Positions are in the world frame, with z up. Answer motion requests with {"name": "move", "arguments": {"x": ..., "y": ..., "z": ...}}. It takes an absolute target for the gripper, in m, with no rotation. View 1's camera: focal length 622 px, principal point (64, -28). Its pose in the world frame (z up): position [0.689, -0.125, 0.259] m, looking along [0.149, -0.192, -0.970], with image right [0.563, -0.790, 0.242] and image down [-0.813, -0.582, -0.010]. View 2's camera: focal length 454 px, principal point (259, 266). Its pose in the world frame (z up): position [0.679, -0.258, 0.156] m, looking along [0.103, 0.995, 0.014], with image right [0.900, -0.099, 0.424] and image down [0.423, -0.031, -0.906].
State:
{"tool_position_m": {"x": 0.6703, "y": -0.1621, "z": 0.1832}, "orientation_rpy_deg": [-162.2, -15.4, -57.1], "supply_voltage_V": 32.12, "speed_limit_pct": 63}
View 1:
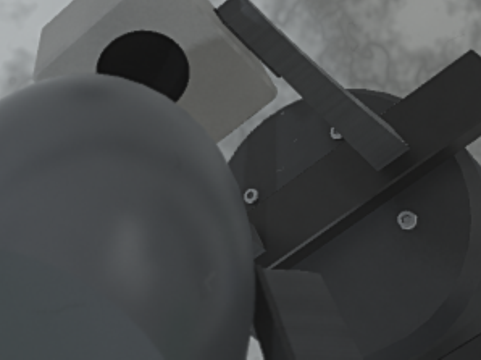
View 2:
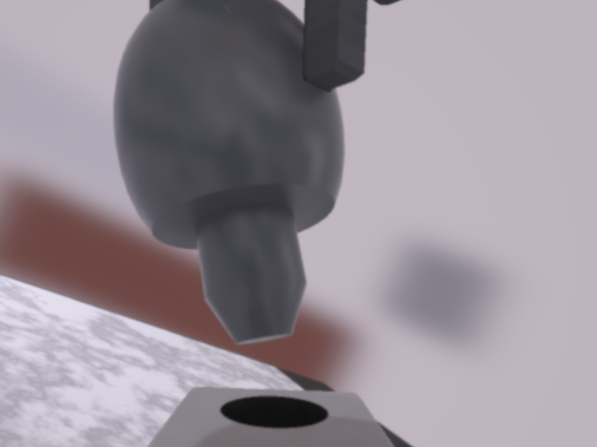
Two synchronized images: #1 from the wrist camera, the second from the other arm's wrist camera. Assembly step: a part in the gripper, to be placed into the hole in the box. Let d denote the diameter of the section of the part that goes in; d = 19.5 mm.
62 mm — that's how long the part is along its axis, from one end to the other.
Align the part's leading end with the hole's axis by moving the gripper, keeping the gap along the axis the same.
{"name": "move", "arguments": {"x": 0.6723, "y": -0.1626, "z": 0.1841}}
